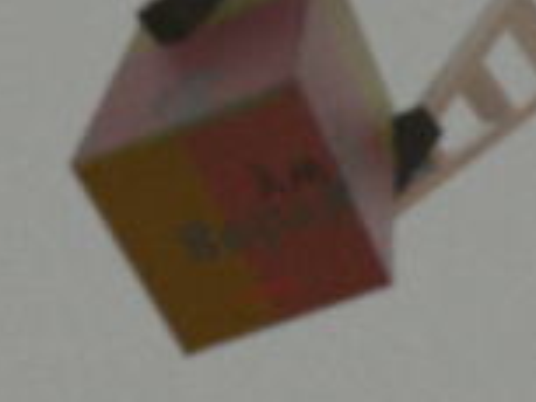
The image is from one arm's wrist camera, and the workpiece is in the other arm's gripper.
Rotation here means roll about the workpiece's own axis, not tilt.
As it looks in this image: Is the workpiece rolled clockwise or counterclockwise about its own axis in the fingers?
clockwise

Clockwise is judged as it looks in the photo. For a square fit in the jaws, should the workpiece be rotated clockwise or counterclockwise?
counterclockwise

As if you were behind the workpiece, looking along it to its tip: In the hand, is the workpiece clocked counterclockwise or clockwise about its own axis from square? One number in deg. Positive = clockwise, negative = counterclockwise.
-14
